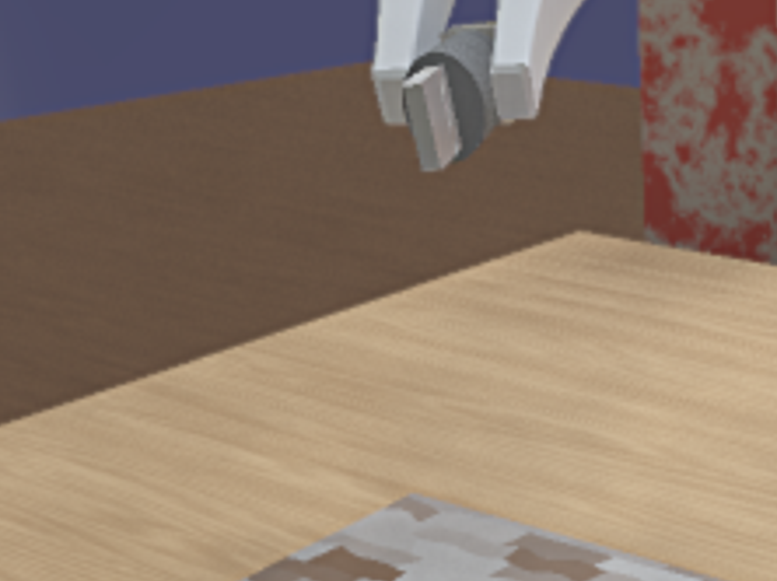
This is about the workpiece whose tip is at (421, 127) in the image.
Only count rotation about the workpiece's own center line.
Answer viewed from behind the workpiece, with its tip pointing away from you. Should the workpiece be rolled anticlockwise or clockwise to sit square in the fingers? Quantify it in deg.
Anticlockwise, 5 degrees
